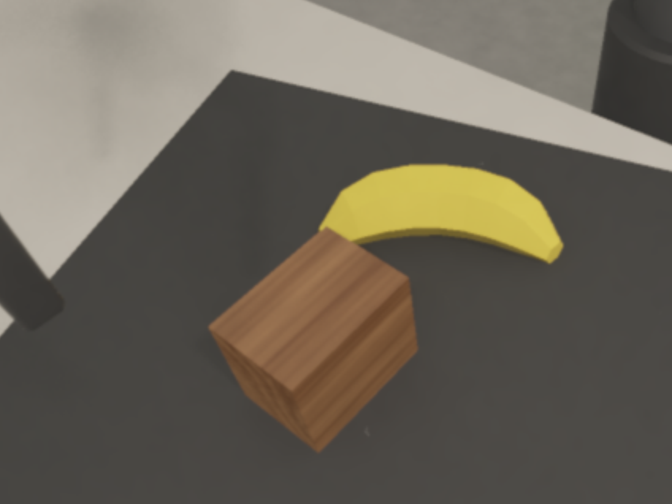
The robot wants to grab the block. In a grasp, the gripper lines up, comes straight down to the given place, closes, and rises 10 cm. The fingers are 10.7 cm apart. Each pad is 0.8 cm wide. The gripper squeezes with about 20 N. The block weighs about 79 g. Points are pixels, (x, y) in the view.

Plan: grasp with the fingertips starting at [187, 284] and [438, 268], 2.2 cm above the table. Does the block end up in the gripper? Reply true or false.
false
